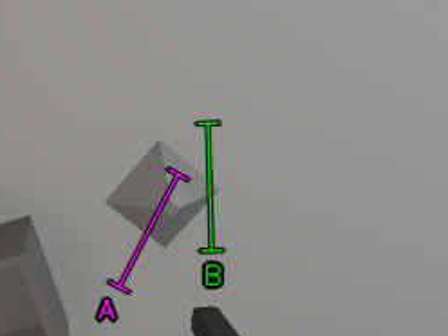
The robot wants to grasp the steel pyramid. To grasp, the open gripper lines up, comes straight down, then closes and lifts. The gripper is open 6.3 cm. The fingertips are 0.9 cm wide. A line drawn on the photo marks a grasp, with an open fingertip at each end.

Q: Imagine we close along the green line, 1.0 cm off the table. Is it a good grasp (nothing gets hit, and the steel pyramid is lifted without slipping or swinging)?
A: No.
